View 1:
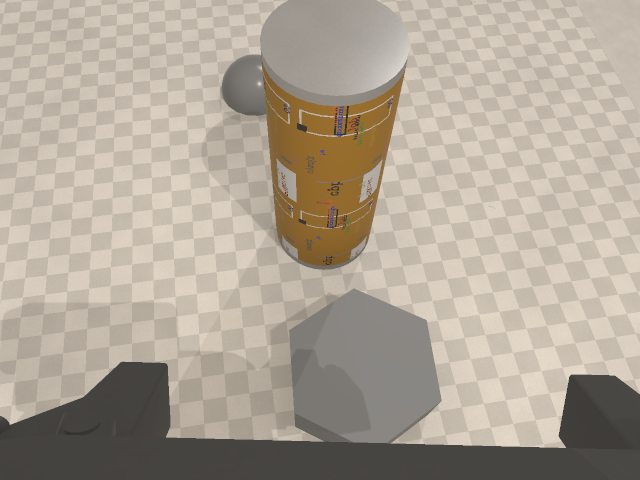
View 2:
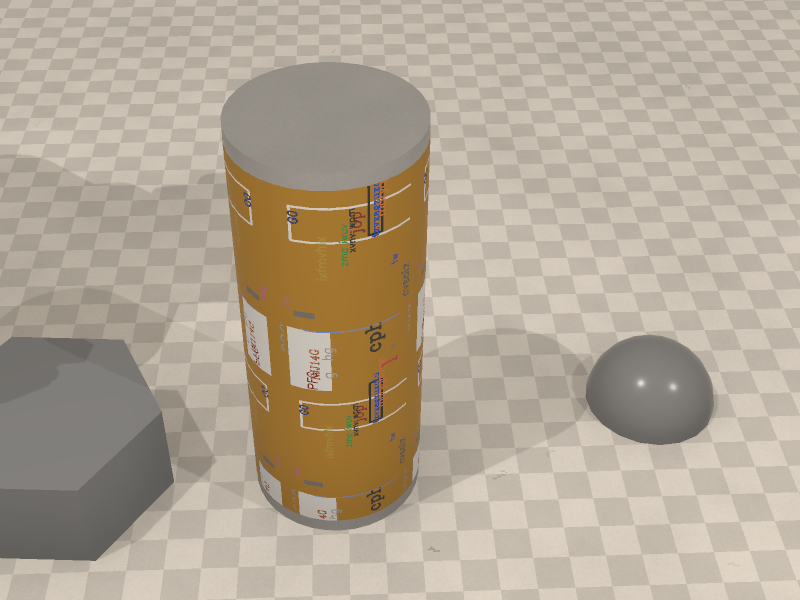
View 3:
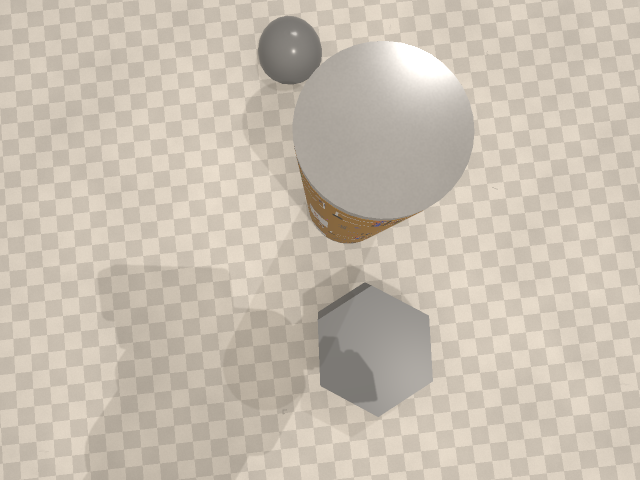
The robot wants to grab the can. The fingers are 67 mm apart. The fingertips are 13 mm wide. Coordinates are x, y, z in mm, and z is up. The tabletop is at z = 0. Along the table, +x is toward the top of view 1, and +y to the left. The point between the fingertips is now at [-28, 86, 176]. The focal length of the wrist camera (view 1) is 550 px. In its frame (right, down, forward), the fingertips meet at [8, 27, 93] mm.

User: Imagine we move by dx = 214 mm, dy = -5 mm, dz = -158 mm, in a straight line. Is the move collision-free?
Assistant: No.
